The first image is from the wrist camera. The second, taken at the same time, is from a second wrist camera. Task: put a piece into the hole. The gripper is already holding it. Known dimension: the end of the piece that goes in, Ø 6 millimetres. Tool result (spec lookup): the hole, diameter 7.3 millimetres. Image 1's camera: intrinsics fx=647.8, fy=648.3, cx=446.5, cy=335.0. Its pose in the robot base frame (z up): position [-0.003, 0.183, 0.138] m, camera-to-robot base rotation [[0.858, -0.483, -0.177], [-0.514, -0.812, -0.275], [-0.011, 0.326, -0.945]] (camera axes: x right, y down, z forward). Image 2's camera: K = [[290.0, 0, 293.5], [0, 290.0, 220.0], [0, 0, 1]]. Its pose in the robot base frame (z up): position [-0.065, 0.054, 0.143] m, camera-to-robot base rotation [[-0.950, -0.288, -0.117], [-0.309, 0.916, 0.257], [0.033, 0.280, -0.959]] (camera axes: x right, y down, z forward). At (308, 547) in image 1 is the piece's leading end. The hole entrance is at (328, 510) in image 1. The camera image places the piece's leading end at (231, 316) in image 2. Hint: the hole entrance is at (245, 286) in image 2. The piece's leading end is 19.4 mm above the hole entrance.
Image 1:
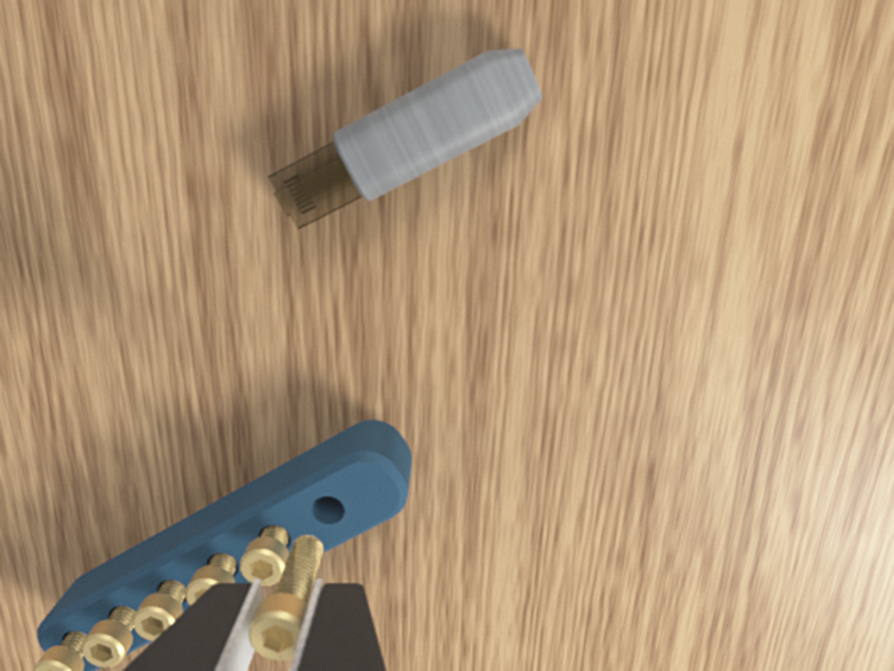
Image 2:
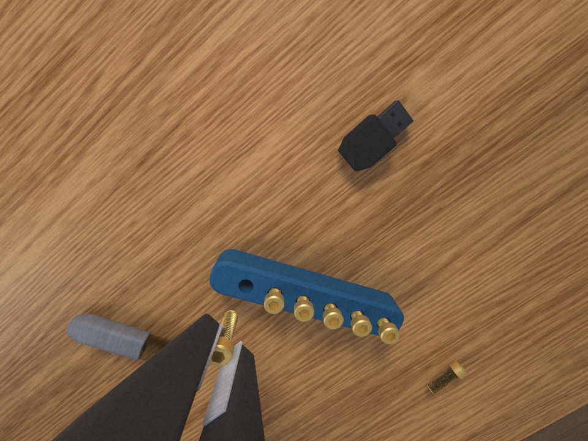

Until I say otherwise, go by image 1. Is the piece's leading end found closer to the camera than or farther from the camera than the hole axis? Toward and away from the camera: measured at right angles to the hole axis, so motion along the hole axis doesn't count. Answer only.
Closer
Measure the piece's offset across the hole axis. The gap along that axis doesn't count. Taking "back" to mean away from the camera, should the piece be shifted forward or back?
back
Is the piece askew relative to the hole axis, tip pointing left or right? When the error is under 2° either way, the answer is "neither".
neither
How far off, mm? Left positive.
2 mm
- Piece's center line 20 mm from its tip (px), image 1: (282, 624)
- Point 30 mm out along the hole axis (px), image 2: (236, 325)
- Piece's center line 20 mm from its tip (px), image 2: (219, 350)
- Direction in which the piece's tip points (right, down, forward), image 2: [0.00, -0.29, 0.96]
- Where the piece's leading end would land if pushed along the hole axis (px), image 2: (238, 292)
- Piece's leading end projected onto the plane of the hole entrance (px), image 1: (327, 490)
